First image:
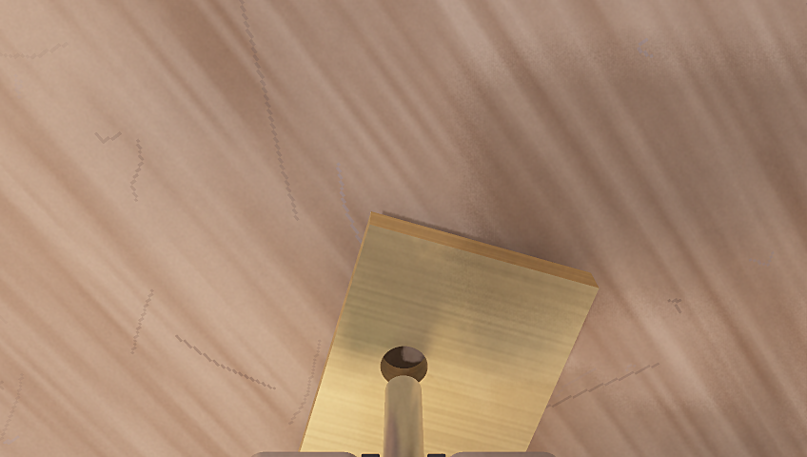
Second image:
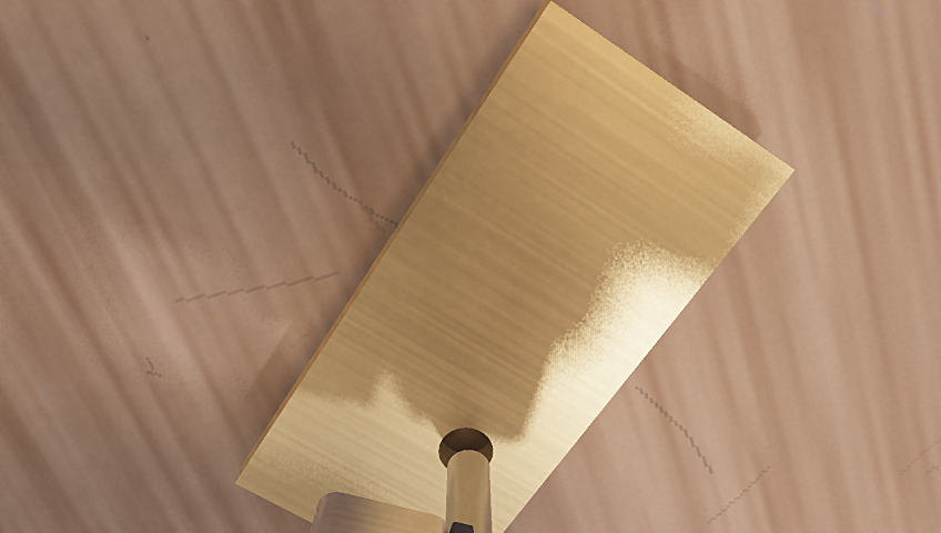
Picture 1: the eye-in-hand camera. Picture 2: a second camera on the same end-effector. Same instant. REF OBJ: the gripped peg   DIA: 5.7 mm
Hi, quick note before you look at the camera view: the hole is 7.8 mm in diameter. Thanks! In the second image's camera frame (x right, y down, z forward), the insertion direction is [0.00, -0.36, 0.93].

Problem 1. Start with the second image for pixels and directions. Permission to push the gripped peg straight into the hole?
No. Shift the gripped peg 1 mm away from the camera. Then push it straight in.
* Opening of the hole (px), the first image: (404, 366)
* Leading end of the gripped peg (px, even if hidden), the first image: (403, 388)
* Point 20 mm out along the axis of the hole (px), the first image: (404, 446)
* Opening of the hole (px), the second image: (465, 451)
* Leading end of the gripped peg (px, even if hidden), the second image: (468, 464)
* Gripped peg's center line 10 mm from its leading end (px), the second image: (468, 510)
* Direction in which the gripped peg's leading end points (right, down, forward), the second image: [0.00, -0.36, 0.93]
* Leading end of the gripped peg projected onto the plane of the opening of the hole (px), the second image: (468, 446)
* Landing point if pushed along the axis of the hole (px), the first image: (403, 371)
